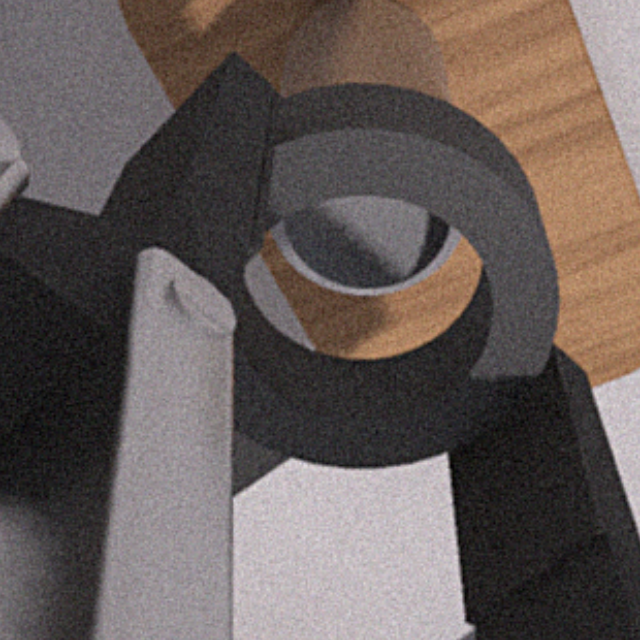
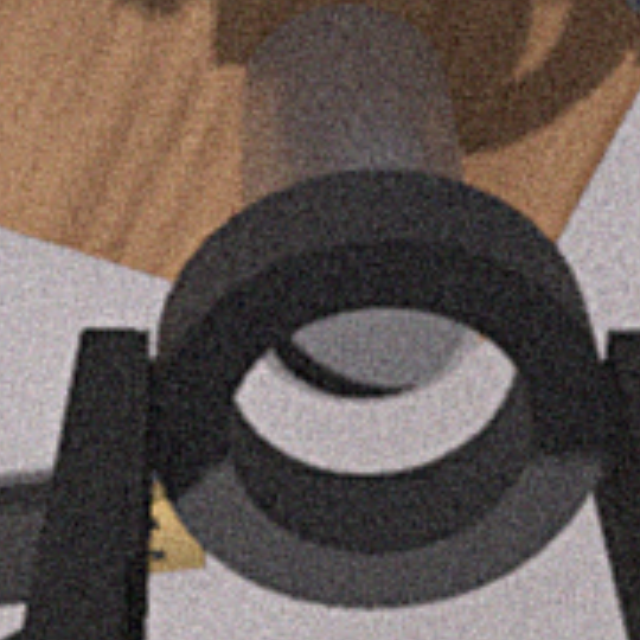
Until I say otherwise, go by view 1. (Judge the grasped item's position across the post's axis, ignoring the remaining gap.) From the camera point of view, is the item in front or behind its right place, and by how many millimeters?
Behind, 0.7 mm
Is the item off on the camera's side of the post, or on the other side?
the other side
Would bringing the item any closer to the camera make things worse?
No
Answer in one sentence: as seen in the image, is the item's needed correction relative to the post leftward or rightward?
Its needed correction is rightward.
